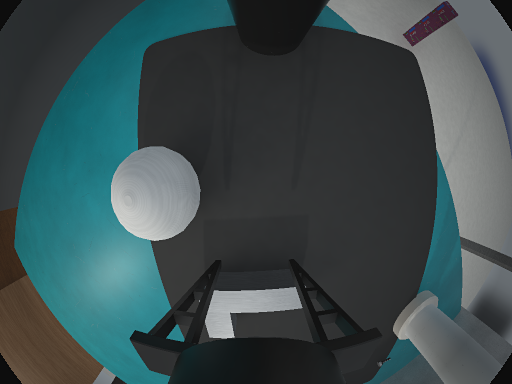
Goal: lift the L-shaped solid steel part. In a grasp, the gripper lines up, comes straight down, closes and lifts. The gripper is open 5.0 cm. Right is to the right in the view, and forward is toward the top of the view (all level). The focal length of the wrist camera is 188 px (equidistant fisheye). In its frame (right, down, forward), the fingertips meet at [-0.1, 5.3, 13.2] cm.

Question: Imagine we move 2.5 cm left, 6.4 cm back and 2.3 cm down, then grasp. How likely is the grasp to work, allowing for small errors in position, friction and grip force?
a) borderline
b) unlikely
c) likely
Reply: c

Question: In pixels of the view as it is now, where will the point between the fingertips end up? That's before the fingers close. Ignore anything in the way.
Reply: [229, 305]
